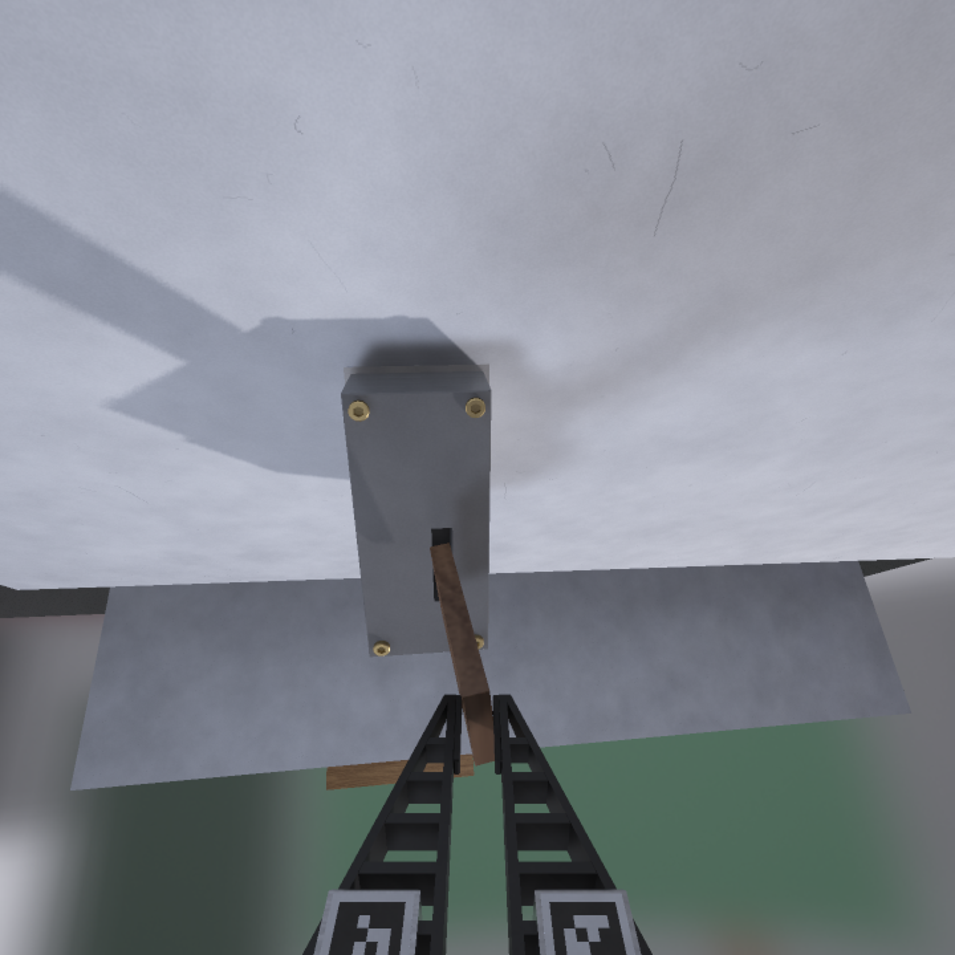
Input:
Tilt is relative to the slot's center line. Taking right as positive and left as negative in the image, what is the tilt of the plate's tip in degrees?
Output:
-7°
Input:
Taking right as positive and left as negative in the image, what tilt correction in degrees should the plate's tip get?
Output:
7°
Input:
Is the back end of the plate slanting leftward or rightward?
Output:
It slants rightward.
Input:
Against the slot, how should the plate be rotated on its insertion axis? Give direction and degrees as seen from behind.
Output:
Clockwise 7°
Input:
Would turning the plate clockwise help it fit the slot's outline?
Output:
Yes.
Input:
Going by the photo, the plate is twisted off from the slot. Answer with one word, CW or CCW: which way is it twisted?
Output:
CCW
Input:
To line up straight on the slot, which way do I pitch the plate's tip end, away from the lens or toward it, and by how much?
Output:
Away from the lens, 8°
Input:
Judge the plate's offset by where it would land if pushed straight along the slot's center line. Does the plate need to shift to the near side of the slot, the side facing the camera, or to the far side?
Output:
far
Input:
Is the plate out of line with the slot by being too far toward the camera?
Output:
Yes
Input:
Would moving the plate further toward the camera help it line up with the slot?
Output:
No
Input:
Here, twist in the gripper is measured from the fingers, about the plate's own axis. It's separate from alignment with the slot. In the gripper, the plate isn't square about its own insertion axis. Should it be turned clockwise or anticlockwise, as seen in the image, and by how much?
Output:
clockwise, 5°
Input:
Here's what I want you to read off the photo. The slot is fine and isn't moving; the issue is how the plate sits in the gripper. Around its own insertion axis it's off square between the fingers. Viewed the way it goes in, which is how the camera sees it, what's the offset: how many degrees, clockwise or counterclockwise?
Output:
5 degrees counterclockwise
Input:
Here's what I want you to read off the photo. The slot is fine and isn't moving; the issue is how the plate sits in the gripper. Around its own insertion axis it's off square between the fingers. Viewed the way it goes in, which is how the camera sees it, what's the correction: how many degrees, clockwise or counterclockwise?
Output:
5 degrees clockwise
